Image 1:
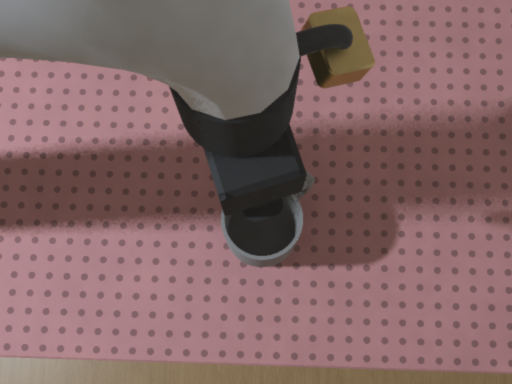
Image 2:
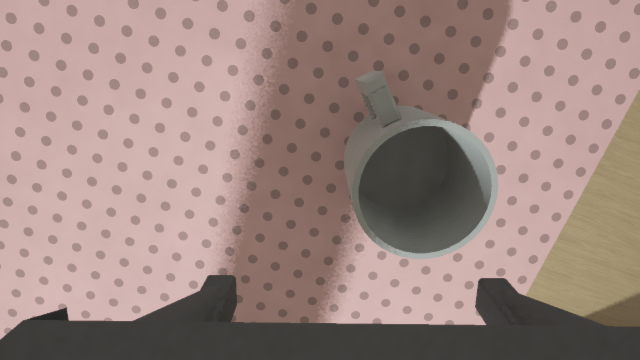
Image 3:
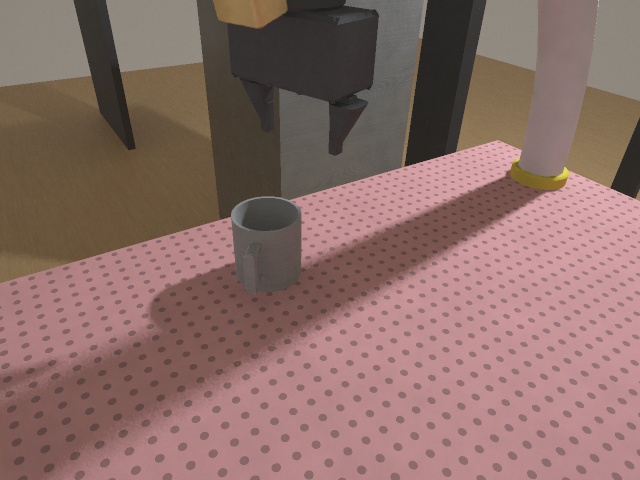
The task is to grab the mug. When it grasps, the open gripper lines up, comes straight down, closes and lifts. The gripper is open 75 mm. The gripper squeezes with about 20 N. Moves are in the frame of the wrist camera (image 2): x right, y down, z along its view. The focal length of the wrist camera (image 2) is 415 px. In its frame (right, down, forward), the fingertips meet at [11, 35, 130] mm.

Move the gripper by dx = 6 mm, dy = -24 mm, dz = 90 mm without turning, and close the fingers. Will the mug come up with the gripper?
No.

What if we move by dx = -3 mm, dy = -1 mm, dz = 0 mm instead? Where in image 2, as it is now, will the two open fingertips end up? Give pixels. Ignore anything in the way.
[226, 288] and [465, 291]

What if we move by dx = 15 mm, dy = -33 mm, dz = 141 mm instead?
[302, 183] and [417, 184]

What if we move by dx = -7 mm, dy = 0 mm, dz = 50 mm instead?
[244, 260] and [417, 262]

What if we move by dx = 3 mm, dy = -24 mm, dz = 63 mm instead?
[270, 203] and [431, 205]

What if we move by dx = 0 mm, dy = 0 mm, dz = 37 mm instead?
[255, 266] and [441, 268]

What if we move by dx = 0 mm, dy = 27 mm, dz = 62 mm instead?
[263, 312] and [425, 314]
